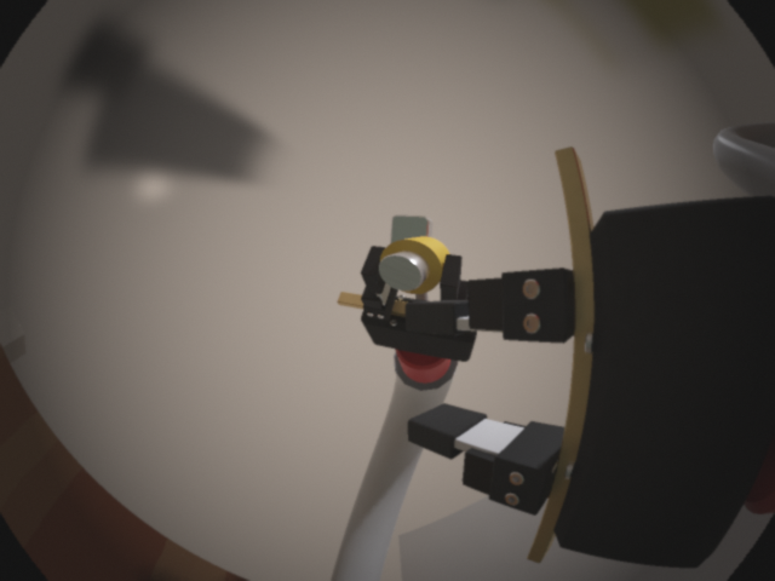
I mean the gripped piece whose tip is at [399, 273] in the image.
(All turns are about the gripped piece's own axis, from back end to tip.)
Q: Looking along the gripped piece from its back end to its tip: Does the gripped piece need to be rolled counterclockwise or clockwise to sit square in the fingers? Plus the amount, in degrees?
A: clockwise, 15 deg

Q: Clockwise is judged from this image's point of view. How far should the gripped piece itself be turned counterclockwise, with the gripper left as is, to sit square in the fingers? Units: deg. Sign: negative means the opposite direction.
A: 15
